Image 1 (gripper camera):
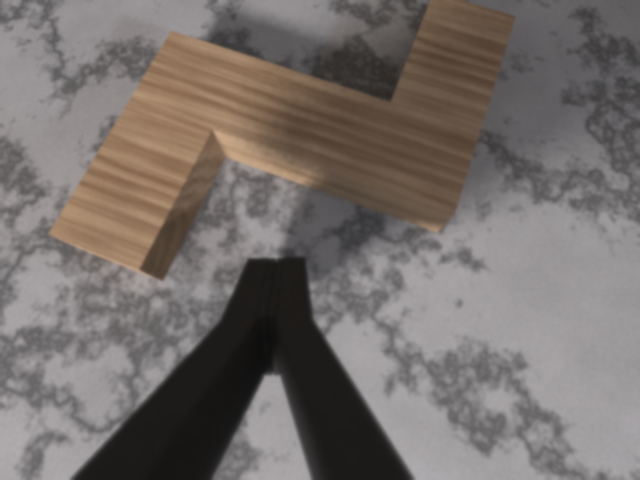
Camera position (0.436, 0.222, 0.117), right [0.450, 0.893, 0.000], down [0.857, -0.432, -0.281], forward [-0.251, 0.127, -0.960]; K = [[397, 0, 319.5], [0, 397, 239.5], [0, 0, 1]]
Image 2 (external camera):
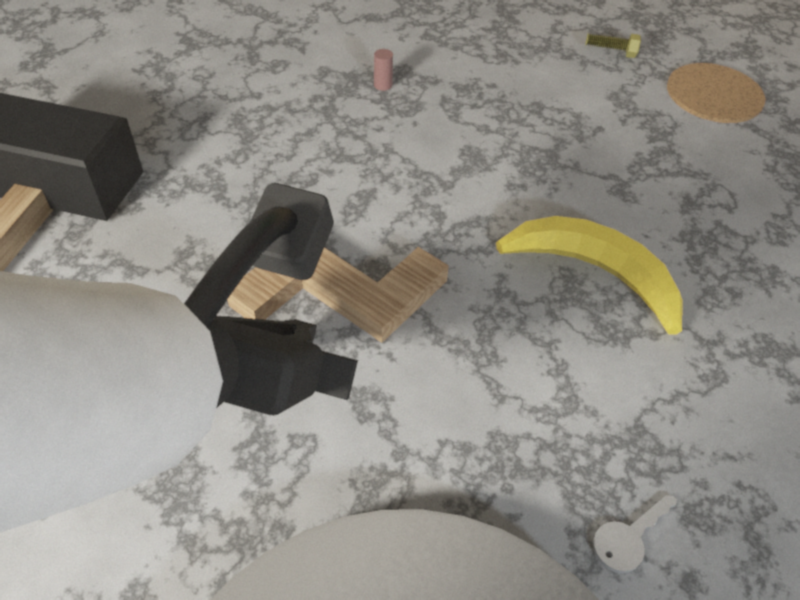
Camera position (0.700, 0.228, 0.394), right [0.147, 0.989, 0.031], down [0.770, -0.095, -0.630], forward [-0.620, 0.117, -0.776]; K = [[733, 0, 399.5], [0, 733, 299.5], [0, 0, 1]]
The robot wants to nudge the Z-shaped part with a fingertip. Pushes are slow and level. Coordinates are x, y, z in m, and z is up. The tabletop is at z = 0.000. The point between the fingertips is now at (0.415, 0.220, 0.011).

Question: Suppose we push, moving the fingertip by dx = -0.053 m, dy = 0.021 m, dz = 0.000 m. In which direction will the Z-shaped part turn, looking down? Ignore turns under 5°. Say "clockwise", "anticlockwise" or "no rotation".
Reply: clockwise
